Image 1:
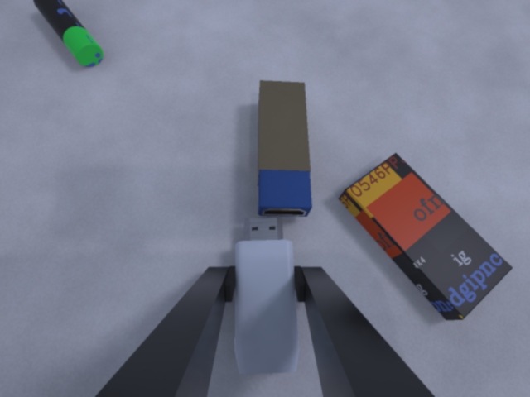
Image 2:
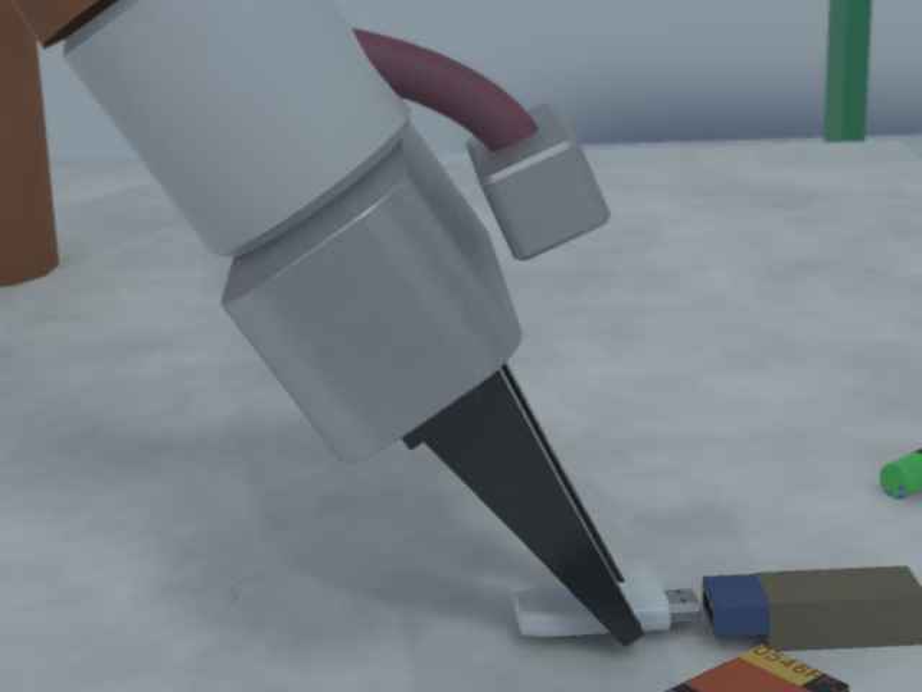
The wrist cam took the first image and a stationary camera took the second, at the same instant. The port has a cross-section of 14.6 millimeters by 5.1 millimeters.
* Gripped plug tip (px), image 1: (263, 219)
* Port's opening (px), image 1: (284, 212)
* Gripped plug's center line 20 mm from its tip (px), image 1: (264, 273)
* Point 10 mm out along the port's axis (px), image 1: (285, 238)
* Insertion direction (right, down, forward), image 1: [0.00, -0.92, 0.39]
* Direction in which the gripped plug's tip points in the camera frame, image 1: [-0.03, -0.92, 0.39]
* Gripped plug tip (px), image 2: (696, 602)
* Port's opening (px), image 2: (708, 606)
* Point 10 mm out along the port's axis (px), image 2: (672, 608)
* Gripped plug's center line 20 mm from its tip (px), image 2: (624, 606)
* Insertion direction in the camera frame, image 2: [1.00, -0.04, 0.05]
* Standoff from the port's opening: 2.0 mm
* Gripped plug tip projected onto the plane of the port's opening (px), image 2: (703, 602)
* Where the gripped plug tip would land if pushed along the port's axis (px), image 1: (263, 214)
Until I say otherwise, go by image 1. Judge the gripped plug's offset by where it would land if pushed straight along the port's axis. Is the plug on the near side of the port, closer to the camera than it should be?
No
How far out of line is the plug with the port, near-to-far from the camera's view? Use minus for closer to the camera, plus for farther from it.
+1.9 mm
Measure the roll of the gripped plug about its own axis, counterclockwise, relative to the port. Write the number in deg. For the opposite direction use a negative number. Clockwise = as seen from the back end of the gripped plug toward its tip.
4
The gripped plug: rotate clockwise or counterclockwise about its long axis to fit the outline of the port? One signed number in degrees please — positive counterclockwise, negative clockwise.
-4
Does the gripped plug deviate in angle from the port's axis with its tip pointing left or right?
Left
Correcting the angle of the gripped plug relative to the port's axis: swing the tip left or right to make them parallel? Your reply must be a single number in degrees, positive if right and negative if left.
2
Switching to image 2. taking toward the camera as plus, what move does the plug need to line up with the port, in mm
+8.0 mm
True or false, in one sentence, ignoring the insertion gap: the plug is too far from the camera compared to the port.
True, it is too far from the camera.
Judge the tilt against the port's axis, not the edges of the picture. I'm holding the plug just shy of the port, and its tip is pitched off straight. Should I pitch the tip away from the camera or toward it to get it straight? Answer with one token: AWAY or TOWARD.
TOWARD
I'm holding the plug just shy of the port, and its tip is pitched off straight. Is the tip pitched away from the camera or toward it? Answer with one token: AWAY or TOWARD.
AWAY
